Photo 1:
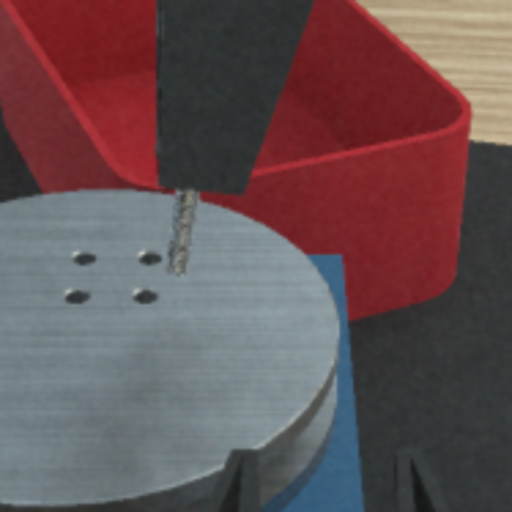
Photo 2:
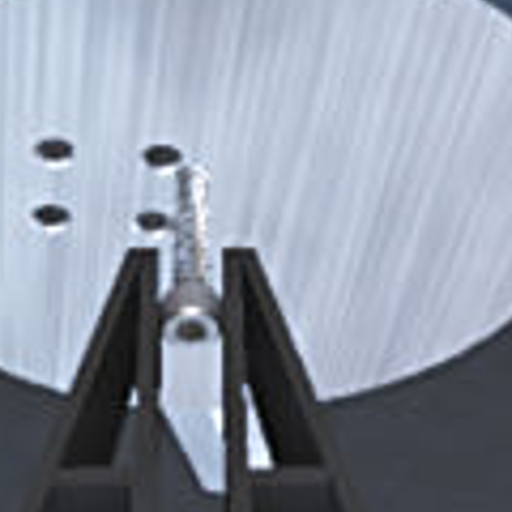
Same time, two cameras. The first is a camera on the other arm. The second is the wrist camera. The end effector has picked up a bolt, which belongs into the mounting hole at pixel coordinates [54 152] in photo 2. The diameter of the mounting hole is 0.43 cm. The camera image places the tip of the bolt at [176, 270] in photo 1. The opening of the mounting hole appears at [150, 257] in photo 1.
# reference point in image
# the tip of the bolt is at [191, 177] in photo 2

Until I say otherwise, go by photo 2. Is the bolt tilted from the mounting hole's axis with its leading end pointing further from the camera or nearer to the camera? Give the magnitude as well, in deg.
Further, 10°

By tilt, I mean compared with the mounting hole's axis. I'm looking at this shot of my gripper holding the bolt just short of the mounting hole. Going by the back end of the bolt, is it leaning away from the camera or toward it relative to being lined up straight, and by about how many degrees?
Toward the camera, 10°

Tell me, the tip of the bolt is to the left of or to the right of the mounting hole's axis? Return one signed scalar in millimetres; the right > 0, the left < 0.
16

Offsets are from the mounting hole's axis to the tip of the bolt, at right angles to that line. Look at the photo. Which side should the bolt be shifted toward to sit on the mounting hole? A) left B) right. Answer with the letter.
A

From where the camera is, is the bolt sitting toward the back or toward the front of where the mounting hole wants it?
front

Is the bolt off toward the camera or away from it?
toward
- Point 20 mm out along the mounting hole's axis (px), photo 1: [143, 165]
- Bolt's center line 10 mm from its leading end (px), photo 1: [183, 222]
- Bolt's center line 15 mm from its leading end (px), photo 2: [191, 271]
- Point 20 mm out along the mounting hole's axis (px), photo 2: [45, 294]
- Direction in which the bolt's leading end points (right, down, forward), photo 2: [-0.01, -0.63, 0.78]
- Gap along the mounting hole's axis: 8 mm
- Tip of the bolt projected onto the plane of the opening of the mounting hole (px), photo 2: [190, 126]
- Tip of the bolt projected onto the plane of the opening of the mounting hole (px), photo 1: [178, 304]
